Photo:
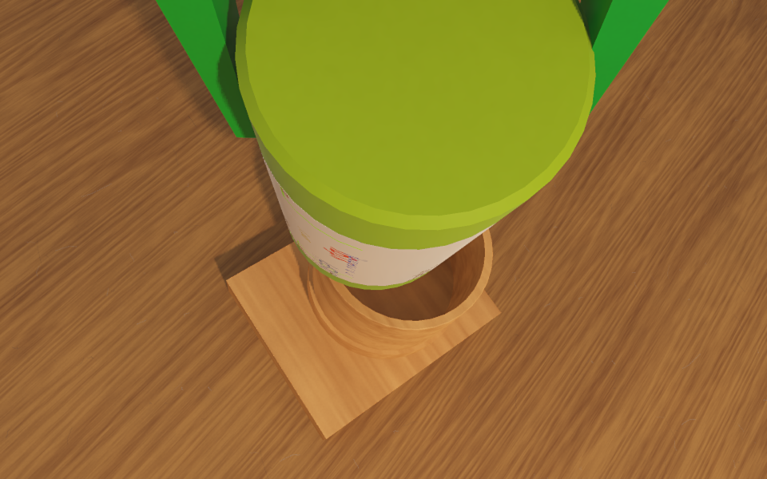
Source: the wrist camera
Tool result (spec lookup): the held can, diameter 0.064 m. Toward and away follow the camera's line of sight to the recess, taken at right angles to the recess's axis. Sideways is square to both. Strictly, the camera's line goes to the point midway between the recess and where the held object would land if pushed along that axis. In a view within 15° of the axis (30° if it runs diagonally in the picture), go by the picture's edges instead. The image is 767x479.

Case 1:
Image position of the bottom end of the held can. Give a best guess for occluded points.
[373, 202]
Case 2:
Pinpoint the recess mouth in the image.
[408, 242]
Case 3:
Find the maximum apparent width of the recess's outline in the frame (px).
159
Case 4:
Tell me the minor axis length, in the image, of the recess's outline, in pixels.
145
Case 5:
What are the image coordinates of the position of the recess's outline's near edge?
[374, 311]
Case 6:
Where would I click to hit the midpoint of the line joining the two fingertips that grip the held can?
[404, 125]
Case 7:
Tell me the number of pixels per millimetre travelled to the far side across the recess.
2.0
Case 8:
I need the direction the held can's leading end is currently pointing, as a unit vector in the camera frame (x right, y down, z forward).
[-0.09, 0.18, 0.98]
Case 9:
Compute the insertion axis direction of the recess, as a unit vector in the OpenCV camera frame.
[-0.18, 0.35, 0.92]
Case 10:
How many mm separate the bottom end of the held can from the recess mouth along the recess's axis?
46.6 mm
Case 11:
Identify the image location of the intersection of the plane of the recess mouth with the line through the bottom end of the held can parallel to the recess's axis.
[356, 246]
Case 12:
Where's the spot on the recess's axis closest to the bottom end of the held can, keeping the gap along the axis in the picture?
[435, 198]
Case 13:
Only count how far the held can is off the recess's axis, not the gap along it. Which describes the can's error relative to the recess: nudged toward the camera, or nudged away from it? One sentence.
It's nudged toward the camera.
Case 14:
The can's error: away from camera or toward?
Toward the camera.
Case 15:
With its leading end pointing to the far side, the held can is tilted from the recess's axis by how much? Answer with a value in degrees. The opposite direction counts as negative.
12
